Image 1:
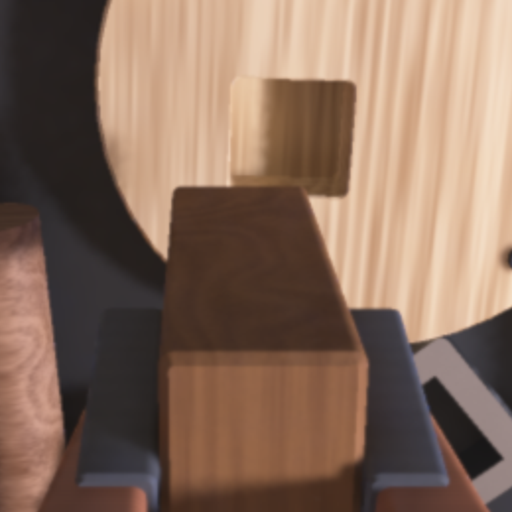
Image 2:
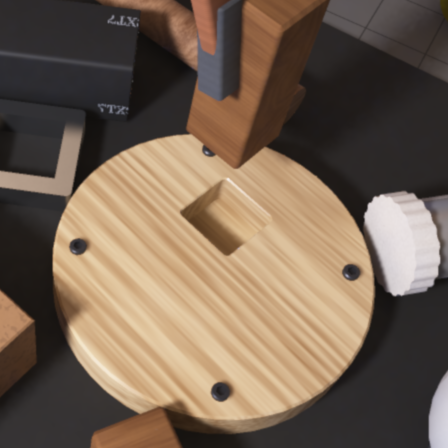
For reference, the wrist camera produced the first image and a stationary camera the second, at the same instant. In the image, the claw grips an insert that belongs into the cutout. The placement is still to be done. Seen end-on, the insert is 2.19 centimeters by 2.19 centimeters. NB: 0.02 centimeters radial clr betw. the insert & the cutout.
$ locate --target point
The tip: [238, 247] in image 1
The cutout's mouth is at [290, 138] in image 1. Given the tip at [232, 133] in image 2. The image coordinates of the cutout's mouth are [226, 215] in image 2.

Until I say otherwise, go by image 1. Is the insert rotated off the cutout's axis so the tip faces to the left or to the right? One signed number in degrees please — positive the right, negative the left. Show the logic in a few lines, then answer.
Tip at [238, 247]
50 mm back along its center line: [256, 399]
If it were straight, that would be at [256, 399]
The difference has a component of 0.0 px to the left
At about 8.58 px/mm, that's 0.0 / 8.58 = 0.0 mm
Its back end leans asin(0.0 / 50) = 0° that way
Final answer: 0
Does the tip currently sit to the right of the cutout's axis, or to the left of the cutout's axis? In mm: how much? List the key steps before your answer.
Tip at [238, 247], cutout at [290, 138]
Gap along the axis ≈ 23.3 mm
Pushed straight in, it lands at [233, 203]
Its miss has a component of 70.2 px to the left
Scale that way ≈ 5.36 px/mm
Offset = 70.2 / 5.36 = 13.1 mm
Final answer: 13.1 mm left
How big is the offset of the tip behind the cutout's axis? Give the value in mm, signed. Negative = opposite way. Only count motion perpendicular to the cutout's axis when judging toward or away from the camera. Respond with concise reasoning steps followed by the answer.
Image 1: tip at [238, 247], cutout at [290, 138]
Image 2: tip at [232, 133], cutout at [226, 215]
Let g be the gap along the axis, d the offset away from image 1's camera, and s the offset to the right in image 1
s ≈ -13.1 mm
In image 1 it looks 13.7 mm out along the axis: 0.26 g + 0.96 d + 0.13 s = 13.7
In image 2 it looks 25.4 mm out along the axis: 0.56 g + 0.19 d - 0.81 s = 25.4
Solving: g = 23.1 mm, d = 9.8 mm
Final answer: 9.8
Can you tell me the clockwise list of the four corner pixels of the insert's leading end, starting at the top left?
[178, 190], [299, 190], [296, 301], [179, 301]
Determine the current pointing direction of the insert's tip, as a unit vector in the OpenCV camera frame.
[-0.01, -0.28, 0.96]
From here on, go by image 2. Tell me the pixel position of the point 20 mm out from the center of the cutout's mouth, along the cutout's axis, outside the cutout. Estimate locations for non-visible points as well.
[237, 181]
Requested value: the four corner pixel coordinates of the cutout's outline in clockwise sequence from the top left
[179, 211], [225, 176], [273, 219], [227, 256]
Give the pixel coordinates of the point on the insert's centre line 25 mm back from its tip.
[248, 80]
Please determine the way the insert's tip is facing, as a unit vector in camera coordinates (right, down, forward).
[-0.06, 0.53, 0.84]
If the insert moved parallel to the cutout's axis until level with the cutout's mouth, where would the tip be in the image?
[219, 175]
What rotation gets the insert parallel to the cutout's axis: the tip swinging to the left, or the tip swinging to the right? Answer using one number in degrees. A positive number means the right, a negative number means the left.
0
